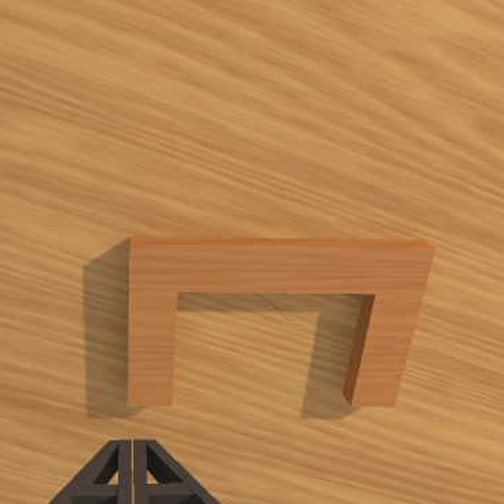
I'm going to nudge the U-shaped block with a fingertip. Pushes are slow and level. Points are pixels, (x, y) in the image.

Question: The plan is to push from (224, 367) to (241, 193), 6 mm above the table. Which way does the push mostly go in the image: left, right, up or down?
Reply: up

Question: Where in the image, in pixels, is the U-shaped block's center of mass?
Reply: (271, 305)

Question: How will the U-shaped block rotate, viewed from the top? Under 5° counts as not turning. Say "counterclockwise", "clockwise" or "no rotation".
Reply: clockwise
